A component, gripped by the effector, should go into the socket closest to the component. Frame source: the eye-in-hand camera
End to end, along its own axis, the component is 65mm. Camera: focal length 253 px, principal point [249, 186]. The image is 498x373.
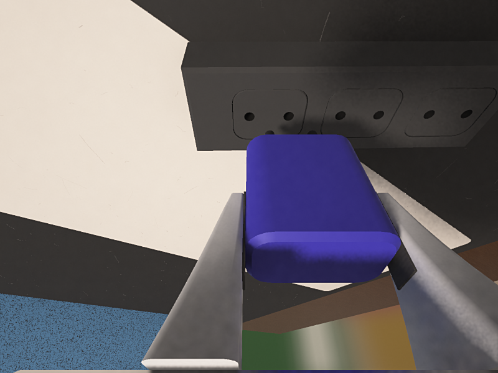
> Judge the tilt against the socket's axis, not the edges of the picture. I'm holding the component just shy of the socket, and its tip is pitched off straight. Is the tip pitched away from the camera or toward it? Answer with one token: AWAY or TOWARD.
AWAY
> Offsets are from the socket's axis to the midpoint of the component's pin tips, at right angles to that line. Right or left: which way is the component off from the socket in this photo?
It's off to the right.
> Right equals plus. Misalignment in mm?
8.3 mm
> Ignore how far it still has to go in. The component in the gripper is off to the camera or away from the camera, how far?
Away from the camera, 2.2 mm.
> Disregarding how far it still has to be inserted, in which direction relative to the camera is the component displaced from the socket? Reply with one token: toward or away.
away
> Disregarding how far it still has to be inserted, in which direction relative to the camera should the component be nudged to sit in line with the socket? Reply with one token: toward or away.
toward
